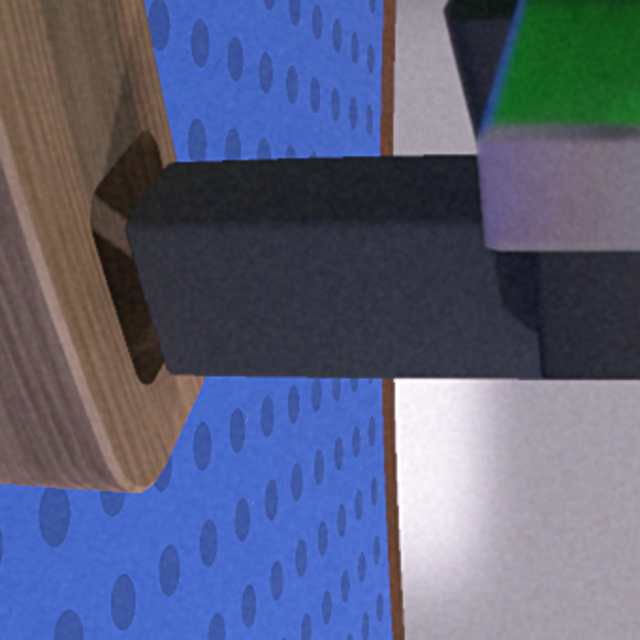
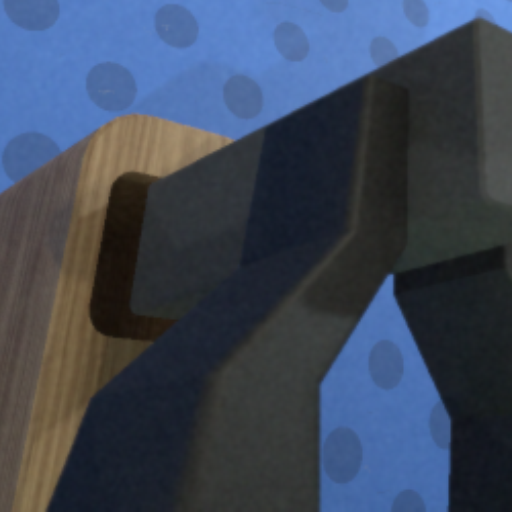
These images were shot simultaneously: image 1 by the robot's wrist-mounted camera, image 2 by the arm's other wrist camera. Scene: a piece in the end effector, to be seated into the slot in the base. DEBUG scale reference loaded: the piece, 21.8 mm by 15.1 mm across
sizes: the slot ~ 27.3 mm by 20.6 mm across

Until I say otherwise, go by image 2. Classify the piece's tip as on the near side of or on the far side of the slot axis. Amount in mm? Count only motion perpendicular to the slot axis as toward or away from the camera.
far side, 1.9 mm

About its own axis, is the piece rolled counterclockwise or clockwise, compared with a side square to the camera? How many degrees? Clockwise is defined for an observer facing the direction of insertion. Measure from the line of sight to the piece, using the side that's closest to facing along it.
clockwise, 28°

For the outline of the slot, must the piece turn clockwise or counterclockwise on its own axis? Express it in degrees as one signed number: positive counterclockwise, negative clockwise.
0

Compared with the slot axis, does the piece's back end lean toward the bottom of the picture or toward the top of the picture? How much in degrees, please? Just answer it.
0°

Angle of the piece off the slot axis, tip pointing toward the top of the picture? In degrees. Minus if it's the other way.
0

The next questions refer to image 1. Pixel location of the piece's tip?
(166, 269)

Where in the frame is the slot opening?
(145, 257)

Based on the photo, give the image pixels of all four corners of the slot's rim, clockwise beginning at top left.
(151, 118), (196, 301), (144, 399), (83, 203)

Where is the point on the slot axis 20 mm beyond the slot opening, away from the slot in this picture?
(298, 256)

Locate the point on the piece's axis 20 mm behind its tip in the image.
(324, 267)

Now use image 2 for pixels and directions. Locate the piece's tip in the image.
(179, 252)

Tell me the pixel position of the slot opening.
(158, 256)

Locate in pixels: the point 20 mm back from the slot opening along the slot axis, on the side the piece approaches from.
(219, 231)

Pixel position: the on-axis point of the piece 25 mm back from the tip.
(262, 220)

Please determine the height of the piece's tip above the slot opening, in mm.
3.6 mm

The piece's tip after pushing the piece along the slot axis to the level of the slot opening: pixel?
(169, 256)

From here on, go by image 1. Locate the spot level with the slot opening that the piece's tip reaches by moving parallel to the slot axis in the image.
(140, 269)
